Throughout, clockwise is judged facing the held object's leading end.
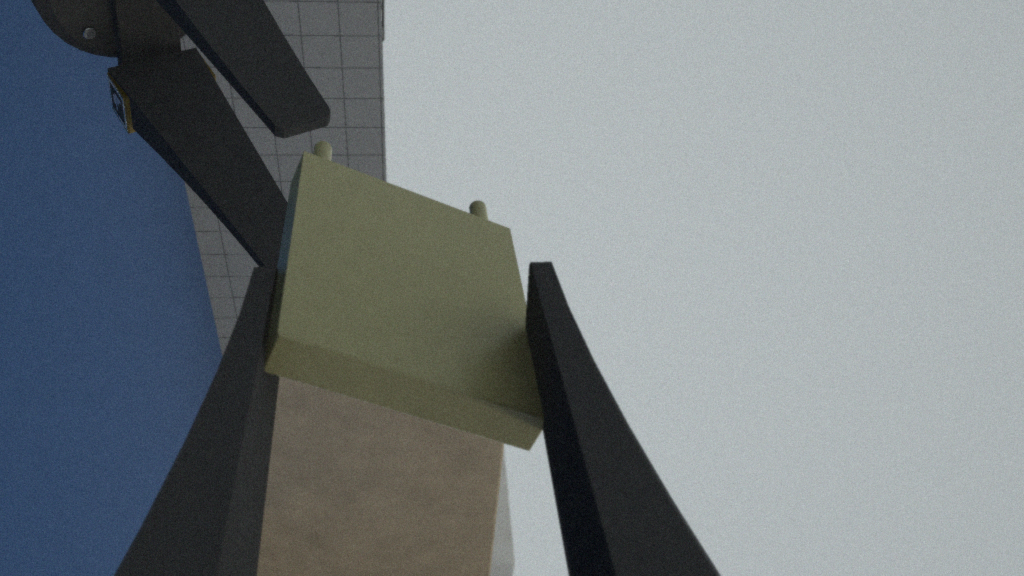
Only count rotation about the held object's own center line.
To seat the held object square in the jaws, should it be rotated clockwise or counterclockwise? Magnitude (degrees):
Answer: clockwise, 23.6°
